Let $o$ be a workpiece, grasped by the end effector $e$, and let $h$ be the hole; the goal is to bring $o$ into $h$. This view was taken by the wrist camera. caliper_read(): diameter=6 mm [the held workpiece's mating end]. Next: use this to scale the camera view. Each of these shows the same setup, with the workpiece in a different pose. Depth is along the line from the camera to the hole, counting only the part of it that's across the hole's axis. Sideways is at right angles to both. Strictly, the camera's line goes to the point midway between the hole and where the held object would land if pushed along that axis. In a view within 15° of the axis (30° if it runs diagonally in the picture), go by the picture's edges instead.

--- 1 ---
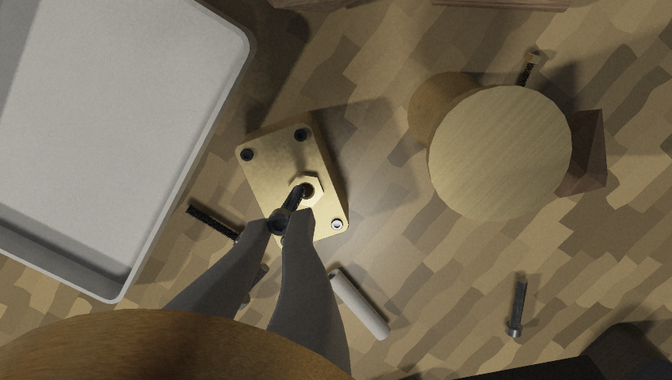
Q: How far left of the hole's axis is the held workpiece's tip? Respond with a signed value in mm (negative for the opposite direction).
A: 2.9

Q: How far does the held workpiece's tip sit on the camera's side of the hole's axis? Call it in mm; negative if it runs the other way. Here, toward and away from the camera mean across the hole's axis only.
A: 2.9
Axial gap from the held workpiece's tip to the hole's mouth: 9.6 mm

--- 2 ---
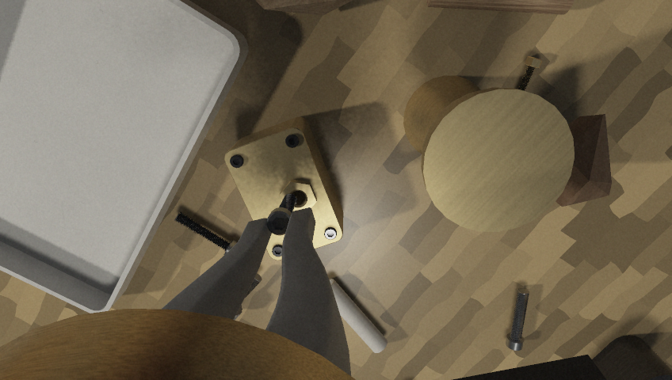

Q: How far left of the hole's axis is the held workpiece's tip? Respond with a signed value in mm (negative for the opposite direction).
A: 3.0

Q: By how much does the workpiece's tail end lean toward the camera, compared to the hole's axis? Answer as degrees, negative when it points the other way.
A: 7
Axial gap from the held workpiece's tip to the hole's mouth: 1.5 mm

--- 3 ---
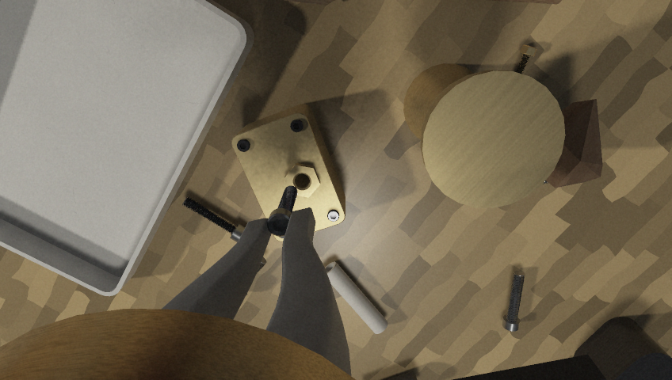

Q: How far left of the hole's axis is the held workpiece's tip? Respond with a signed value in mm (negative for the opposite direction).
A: 3.3

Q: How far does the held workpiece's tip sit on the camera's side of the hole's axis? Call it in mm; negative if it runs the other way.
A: -1.8

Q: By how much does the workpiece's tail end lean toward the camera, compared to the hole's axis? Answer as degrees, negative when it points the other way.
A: 0
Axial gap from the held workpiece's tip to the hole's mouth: 11.7 mm

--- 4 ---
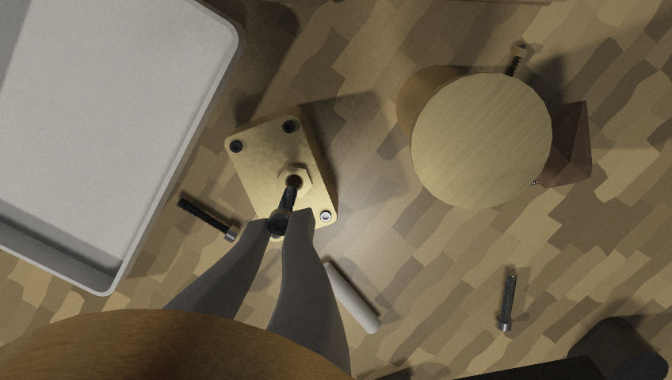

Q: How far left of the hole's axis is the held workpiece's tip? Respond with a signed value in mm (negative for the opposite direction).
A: 0.0

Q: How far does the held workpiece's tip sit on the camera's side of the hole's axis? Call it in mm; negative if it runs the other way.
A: 0.0

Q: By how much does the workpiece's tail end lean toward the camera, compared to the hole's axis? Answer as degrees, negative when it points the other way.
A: 0
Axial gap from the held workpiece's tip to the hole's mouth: 12.4 mm

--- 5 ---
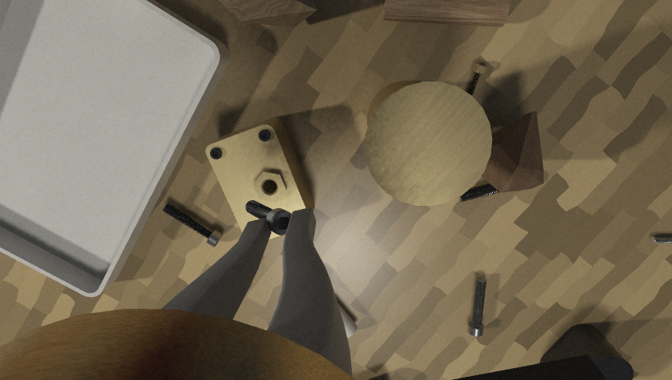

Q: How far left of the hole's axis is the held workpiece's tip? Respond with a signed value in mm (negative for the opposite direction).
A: 2.2

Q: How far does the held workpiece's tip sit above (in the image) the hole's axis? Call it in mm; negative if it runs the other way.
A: 0.0

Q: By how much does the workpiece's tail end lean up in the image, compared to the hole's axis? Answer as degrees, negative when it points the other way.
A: 6
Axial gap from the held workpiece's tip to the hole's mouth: 30.7 mm

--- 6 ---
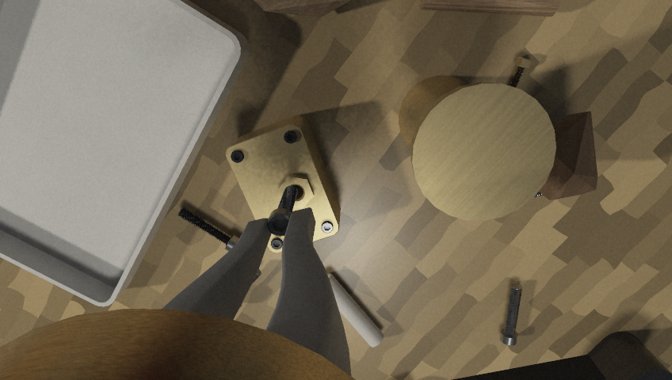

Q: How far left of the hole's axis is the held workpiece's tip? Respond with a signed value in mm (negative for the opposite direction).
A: 2.1

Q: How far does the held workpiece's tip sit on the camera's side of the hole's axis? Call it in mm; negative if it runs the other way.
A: 3.3

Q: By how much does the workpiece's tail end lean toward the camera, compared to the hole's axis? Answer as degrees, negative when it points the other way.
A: -1
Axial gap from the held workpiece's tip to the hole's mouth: 9.6 mm

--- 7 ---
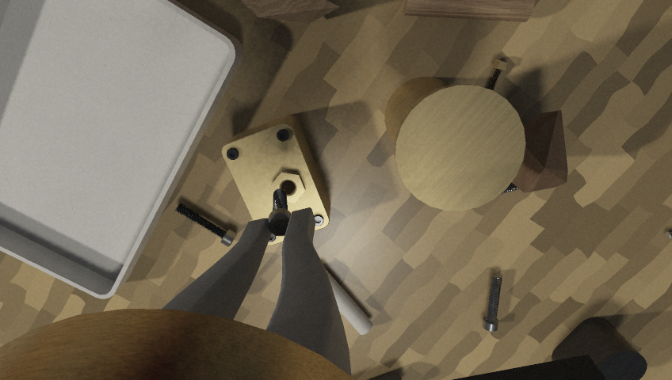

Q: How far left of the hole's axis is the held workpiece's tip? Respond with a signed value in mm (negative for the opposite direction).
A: 2.4

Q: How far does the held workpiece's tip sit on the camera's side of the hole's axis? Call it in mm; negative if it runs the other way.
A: 3.6

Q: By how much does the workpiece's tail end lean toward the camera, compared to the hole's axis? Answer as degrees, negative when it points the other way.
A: 4
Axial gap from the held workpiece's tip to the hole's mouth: 22.4 mm

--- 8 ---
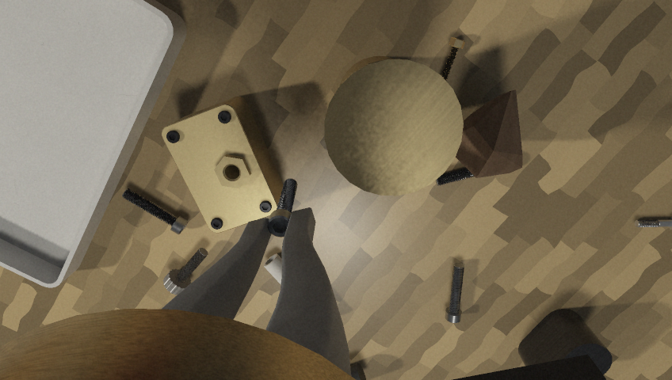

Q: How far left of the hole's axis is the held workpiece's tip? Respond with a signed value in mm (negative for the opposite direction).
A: -25.2

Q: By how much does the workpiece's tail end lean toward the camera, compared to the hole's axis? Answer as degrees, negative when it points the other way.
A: -6
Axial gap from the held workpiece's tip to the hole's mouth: 14.6 mm
